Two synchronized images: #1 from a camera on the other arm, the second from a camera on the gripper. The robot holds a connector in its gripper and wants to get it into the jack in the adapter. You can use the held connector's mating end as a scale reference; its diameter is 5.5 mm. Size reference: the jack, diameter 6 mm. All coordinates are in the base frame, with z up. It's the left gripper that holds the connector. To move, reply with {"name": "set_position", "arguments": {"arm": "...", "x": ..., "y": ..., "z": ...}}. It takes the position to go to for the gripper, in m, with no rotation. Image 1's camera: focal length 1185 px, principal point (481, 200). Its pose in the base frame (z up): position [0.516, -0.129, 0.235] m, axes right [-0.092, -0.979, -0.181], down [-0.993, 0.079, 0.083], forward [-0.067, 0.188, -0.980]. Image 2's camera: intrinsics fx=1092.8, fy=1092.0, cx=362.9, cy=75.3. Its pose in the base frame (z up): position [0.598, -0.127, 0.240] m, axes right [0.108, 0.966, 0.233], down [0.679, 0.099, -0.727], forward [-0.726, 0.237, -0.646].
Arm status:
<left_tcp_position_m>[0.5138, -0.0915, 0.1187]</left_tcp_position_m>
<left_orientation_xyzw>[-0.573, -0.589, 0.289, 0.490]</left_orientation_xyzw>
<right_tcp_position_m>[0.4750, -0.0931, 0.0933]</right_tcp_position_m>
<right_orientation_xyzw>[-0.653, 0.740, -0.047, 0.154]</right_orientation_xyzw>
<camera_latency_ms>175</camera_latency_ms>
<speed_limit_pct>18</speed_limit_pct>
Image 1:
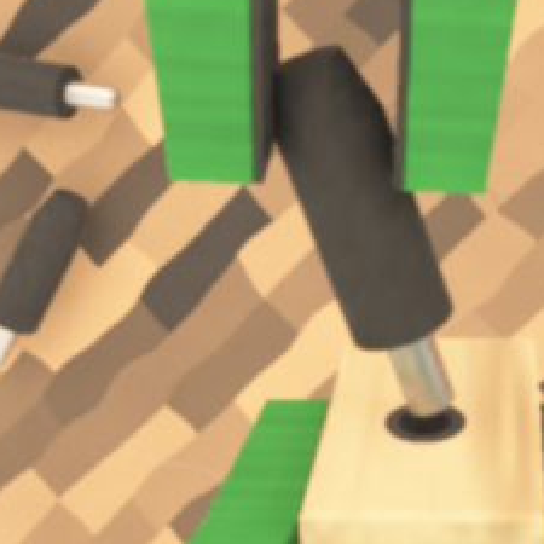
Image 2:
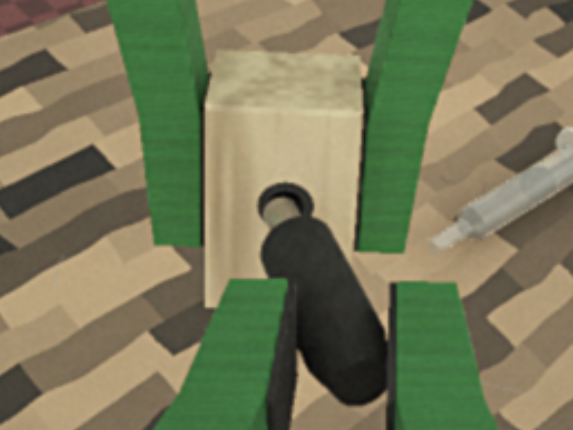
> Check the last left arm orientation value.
[-0.573, -0.589, 0.289, 0.490]
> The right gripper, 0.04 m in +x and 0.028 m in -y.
{"name": "set_position", "arguments": {"arm": "right", "x": 0.5150, "y": -0.1211, "z": 0.0933}}
